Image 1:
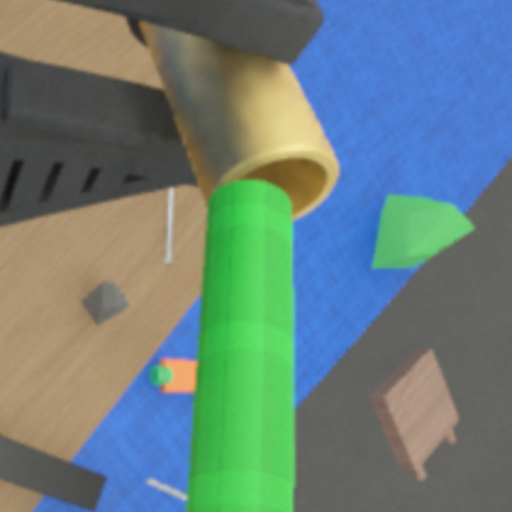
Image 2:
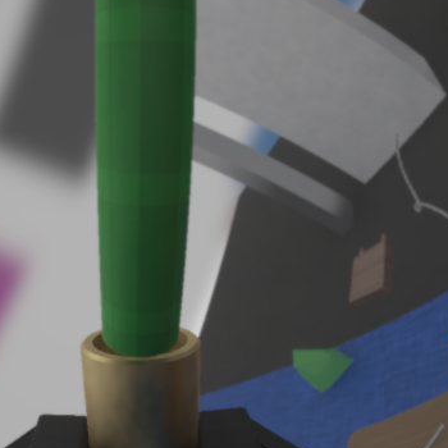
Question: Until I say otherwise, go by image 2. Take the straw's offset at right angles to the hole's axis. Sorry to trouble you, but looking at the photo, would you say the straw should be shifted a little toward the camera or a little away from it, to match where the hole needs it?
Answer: away

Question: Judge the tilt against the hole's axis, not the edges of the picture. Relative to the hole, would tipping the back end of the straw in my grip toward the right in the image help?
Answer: No

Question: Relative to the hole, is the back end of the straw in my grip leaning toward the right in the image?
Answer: Yes

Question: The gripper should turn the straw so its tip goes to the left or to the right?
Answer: So the tip goes to the right.

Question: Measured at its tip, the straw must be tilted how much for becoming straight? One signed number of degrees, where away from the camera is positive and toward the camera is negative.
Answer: -20°
